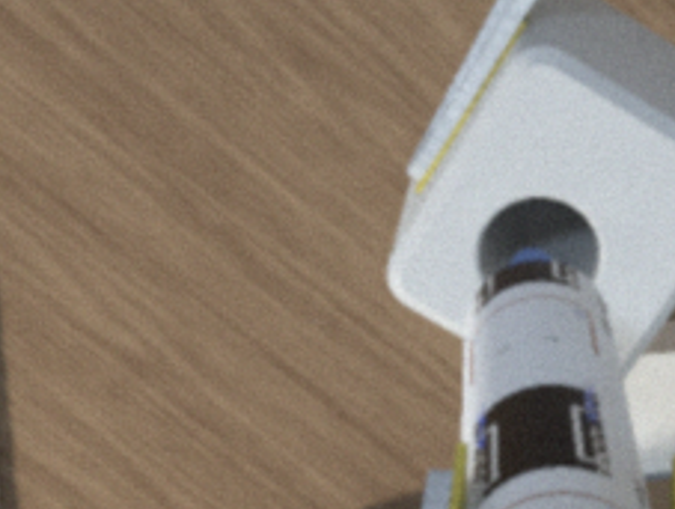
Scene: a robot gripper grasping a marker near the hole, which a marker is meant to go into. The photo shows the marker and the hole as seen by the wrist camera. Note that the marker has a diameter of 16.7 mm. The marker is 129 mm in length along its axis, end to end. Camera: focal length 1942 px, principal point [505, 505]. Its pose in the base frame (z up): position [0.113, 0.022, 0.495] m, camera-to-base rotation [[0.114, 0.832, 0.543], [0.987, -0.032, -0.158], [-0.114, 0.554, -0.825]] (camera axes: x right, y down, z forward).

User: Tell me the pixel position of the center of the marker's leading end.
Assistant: [529, 248]
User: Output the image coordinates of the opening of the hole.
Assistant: [539, 257]
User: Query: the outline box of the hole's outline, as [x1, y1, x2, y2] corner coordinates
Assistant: [478, 197, 600, 314]
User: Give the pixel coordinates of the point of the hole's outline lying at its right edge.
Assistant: [600, 260]
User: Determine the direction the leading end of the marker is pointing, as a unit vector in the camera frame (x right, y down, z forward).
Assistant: [-0.01, -0.39, 0.92]
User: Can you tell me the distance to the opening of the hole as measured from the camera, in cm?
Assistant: 28.0 cm
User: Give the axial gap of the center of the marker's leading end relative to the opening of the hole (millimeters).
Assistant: 22.2
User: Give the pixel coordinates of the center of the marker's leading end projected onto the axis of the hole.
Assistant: [536, 310]
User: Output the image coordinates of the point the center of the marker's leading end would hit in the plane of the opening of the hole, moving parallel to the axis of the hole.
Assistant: [533, 198]
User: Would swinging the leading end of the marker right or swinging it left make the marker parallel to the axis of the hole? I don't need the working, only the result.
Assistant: right
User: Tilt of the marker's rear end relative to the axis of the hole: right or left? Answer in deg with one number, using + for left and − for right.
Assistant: -3
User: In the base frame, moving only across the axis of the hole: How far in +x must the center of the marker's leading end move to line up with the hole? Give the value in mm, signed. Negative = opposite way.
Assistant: 8.6
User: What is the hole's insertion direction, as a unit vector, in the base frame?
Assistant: [0.13, -0.10, -0.99]
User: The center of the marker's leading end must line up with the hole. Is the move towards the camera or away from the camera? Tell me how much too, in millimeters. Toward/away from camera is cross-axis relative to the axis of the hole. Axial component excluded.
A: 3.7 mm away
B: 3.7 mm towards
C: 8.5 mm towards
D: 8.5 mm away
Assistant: D
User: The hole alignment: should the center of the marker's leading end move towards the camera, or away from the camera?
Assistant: away
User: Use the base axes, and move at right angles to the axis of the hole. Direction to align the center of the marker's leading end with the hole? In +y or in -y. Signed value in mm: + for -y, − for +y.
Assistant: -0.1
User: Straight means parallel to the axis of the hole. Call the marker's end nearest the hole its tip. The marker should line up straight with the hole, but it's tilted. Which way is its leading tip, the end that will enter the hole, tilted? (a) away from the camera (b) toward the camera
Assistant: a
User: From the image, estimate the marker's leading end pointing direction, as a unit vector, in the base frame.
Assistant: [0.17, -0.15, -0.97]
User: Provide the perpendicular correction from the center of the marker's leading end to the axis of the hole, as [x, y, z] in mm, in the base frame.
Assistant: [8.6, 0.1, 1.1]
